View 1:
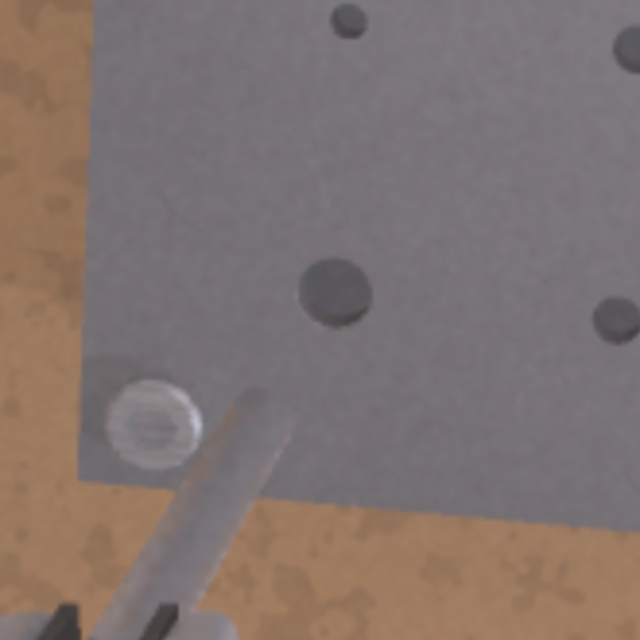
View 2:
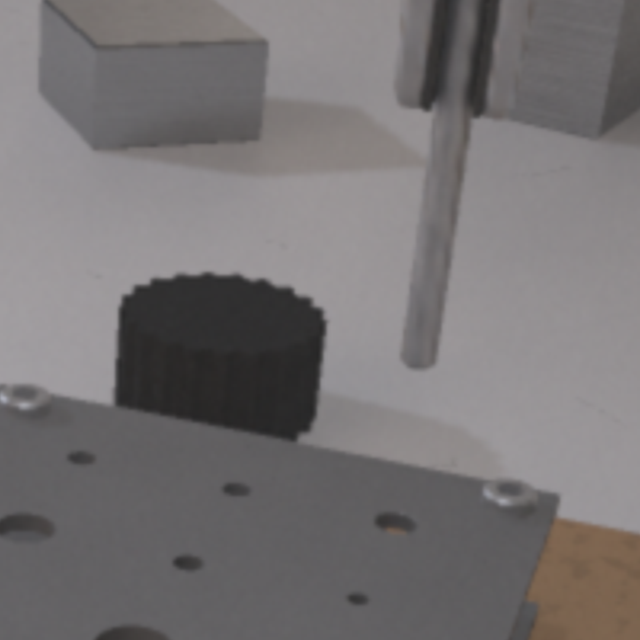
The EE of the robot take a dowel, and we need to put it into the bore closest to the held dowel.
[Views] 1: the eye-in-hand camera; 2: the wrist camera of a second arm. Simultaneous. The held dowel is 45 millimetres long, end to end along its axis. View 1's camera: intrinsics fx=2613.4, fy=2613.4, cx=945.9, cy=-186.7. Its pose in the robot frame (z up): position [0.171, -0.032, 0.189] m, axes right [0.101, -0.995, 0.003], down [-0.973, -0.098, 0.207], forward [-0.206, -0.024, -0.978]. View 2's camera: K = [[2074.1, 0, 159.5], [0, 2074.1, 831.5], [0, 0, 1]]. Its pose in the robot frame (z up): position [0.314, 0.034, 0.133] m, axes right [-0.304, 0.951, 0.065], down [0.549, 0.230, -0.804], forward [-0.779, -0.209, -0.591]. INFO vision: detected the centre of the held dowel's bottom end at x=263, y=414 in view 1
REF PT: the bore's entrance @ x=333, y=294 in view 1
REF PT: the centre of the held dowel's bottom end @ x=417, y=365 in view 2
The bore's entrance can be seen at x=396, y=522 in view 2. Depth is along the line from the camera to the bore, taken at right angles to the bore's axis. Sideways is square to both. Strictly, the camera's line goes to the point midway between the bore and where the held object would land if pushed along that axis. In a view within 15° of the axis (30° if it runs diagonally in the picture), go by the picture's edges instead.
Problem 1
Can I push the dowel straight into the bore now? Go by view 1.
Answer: Yes. It's lined up and straight, so push it straight in.
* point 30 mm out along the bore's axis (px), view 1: x=214, y=498
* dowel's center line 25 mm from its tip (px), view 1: x=142, y=624
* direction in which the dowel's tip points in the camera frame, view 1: [-0.01, -0.21, 0.98]
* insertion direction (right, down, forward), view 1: [0.00, -0.21, 0.98]
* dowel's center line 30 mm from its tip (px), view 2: x=456, y=89
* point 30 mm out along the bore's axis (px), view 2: x=432, y=273
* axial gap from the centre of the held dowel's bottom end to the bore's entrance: 19.6 mm
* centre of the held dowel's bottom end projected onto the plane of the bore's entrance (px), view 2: x=394, y=523
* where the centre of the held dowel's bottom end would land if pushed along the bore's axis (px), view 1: x=336, y=289
